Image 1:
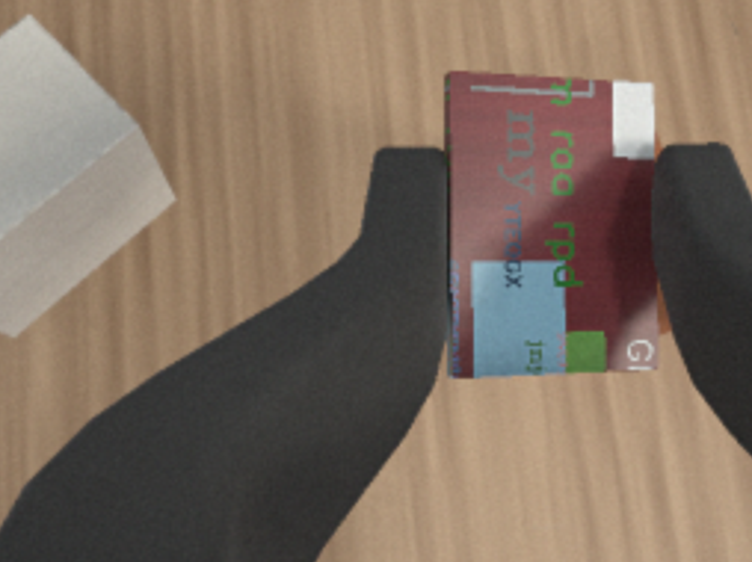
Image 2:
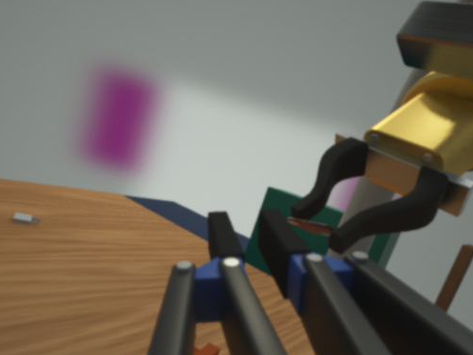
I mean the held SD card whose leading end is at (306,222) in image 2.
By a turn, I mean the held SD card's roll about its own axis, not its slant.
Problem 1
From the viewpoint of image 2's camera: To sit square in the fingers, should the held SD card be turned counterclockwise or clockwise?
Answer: Clockwise
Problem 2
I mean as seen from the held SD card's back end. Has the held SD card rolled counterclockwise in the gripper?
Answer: No
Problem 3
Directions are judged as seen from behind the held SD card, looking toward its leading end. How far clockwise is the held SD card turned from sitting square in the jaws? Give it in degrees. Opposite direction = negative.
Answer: 20
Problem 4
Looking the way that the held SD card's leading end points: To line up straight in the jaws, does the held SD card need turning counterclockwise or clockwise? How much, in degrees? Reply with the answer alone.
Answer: Counterclockwise, 20°
